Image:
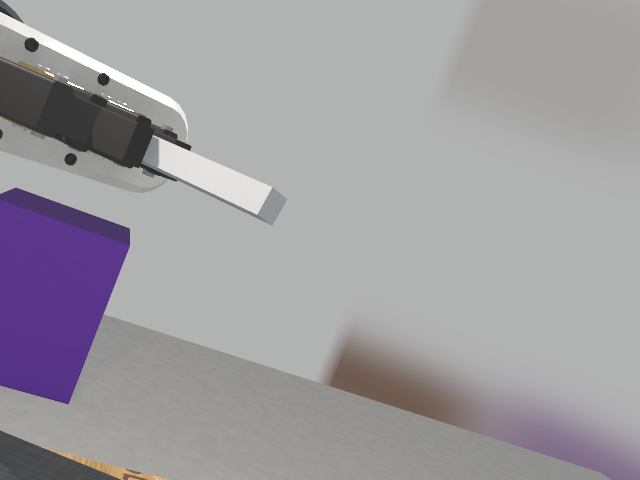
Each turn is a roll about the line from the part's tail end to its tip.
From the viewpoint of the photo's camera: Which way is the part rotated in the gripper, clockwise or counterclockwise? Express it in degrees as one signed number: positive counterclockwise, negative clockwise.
-10
